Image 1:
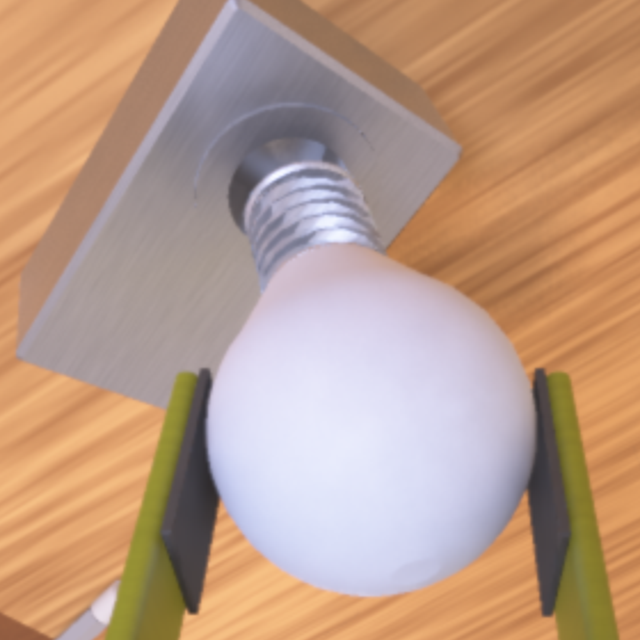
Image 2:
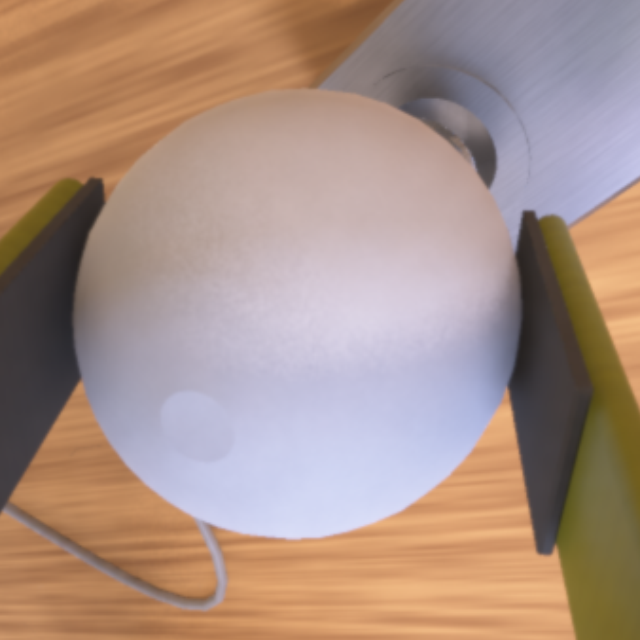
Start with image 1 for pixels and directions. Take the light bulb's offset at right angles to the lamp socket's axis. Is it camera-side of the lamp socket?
Yes.

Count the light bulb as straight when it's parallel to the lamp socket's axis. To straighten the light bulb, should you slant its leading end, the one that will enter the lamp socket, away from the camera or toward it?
away

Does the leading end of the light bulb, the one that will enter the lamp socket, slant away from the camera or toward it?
toward

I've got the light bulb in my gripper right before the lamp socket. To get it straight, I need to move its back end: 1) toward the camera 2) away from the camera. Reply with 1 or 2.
1

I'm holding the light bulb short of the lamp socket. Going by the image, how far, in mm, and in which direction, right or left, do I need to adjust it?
1.9 mm, left

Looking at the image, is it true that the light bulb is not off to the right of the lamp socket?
No

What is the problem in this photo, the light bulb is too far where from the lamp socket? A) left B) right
B
